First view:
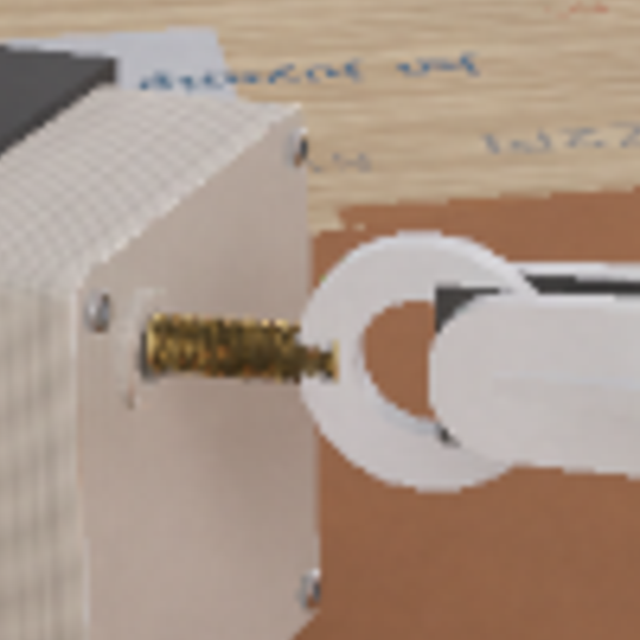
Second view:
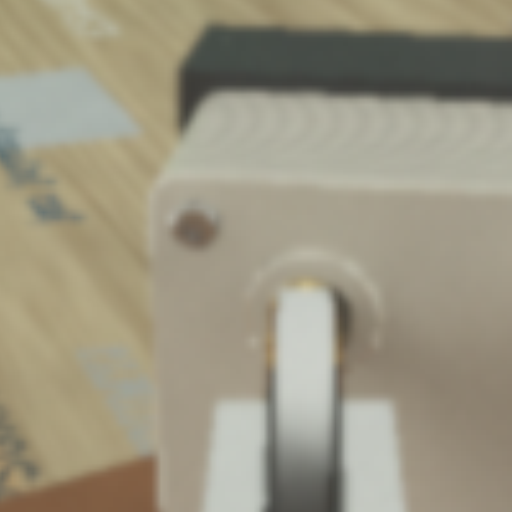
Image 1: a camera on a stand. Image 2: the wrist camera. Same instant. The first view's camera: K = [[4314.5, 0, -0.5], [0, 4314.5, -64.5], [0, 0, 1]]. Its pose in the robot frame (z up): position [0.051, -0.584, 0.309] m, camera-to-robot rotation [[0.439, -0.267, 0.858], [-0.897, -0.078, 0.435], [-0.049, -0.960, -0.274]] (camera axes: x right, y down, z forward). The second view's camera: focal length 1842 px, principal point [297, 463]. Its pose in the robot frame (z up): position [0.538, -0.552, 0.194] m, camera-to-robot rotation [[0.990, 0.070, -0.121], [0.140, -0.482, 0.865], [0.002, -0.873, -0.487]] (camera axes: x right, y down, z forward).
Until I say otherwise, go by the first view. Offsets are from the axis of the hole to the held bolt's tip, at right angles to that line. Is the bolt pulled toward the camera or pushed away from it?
pulled
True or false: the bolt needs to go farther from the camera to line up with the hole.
True
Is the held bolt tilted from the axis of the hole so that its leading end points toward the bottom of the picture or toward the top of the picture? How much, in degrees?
3° down
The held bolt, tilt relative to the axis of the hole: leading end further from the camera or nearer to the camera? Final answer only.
Nearer
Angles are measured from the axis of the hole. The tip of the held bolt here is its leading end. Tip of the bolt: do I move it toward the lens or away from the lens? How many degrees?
Away from the lens, 7°
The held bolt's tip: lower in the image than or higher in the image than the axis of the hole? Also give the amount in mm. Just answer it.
1 mm higher
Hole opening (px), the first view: [154, 349]
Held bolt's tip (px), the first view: [155, 342]
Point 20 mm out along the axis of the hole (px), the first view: [300, 369]
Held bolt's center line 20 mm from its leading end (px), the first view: [309, 353]
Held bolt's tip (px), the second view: [304, 310]
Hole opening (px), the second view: [312, 319]
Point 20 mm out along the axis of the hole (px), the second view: [286, 401]
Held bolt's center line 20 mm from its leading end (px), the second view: [304, 391]
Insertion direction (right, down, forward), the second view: [0.14, -0.48, 0.86]
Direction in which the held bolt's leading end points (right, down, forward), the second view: [0.01, -0.48, 0.88]
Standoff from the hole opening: 1 mm
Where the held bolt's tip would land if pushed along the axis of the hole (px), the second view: [305, 307]
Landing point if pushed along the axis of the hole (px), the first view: [151, 342]
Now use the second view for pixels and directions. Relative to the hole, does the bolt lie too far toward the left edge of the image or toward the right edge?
It lies too far toward the left edge.
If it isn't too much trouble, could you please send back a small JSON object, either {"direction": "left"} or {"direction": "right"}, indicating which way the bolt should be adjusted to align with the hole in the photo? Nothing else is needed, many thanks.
{"direction": "right"}
